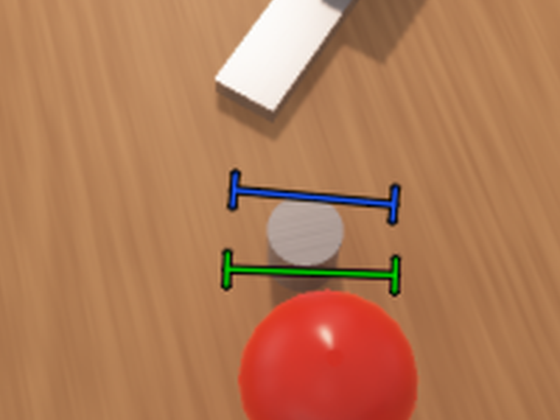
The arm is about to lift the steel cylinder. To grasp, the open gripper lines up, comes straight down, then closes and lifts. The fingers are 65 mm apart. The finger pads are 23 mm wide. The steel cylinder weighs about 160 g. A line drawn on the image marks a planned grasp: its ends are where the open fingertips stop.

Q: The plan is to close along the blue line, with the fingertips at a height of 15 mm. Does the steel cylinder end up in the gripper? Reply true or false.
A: false
